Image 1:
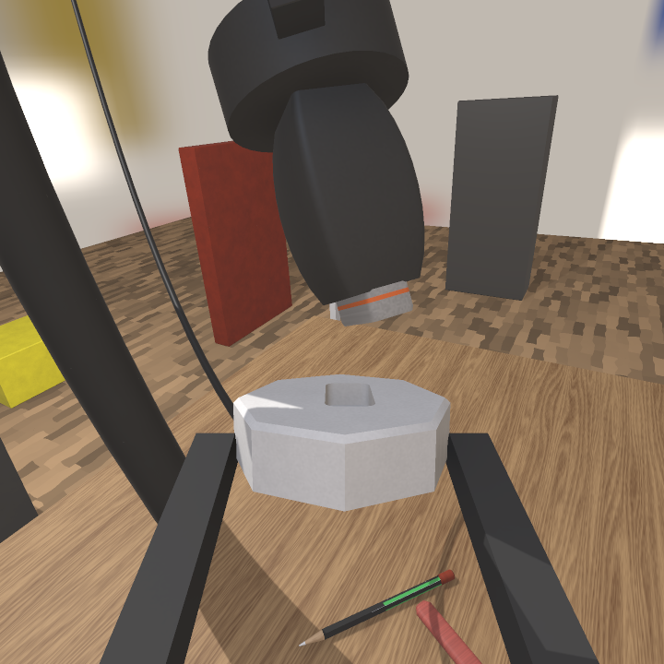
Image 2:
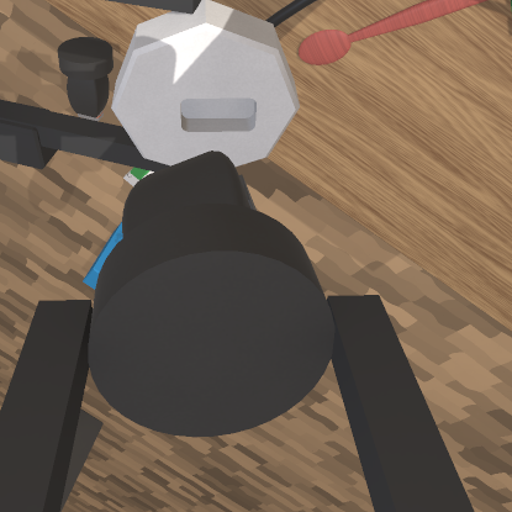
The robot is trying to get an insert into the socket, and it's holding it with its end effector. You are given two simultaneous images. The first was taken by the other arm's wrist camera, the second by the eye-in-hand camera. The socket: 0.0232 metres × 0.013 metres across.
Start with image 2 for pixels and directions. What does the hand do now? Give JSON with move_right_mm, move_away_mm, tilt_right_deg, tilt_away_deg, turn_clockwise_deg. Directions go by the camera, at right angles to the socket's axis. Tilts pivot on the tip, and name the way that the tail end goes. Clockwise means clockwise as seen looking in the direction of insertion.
{"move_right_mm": 8.9, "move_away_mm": -6.3, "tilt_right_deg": -5, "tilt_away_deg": 16, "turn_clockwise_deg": 20}
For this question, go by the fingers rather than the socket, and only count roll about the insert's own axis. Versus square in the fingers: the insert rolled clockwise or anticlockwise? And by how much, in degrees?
Anticlockwise, 21 degrees
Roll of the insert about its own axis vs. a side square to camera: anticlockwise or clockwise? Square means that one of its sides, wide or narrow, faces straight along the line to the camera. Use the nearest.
Anticlockwise
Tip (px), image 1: [376, 318]
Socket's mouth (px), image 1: [348, 393]
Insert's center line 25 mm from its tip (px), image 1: [349, 221]
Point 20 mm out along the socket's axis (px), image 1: [349, 321]
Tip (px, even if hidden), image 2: [189, 179]
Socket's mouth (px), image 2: [218, 115]
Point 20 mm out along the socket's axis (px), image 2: [220, 158]
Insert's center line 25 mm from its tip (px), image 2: [195, 225]
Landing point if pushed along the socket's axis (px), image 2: [190, 131]
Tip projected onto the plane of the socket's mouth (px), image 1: [375, 402]
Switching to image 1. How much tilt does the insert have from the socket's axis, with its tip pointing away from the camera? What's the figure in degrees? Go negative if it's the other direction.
-3
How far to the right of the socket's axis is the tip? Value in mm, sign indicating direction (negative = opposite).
+7.0
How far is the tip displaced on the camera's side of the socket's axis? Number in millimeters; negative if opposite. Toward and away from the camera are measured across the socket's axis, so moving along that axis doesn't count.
+8.4
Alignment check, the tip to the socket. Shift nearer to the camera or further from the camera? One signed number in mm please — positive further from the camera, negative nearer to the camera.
+8.4
